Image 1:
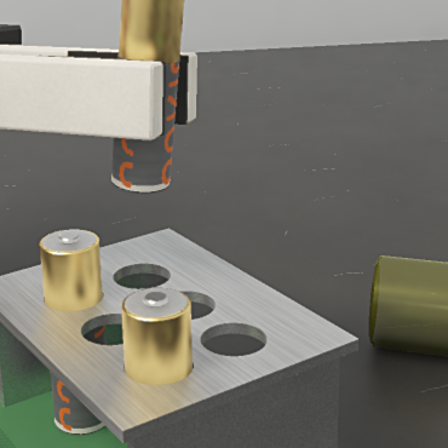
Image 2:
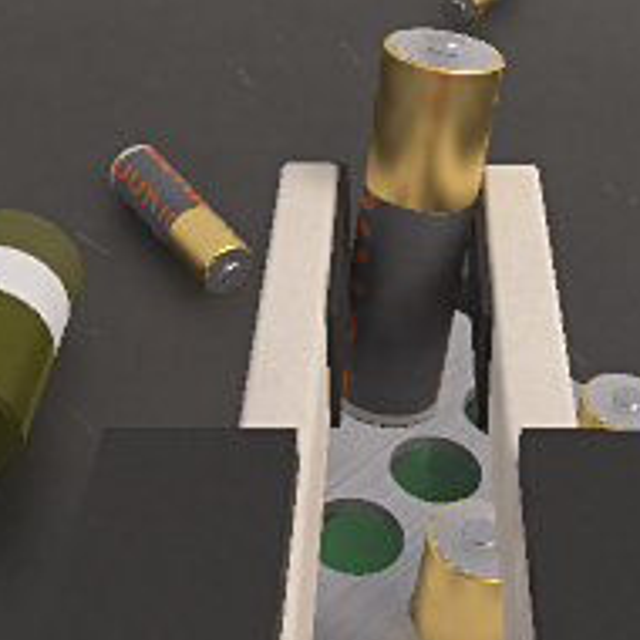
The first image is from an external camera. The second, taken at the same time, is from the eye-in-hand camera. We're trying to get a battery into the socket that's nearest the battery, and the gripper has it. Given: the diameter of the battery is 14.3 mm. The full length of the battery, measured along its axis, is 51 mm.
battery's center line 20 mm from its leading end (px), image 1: [145, 104]
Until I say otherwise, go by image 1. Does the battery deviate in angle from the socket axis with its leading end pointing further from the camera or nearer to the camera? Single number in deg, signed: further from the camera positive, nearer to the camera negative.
2
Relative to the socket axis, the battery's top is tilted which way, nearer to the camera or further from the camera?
nearer
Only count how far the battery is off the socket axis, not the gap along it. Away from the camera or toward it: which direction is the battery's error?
Toward the camera.
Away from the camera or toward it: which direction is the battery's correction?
Away from the camera.
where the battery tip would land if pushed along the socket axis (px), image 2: [359, 530]
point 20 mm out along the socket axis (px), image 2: [373, 433]
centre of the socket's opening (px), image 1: [141, 275]
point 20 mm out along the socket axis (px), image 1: [138, 202]
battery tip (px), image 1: [140, 182]
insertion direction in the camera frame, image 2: [-0.16, 0.82, 0.54]
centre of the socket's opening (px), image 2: [354, 535]
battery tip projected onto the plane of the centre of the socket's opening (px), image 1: [144, 277]
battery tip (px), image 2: [384, 398]
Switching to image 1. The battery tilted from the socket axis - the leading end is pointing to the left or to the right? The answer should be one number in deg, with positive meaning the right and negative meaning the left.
-6
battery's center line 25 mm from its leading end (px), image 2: [412, 235]
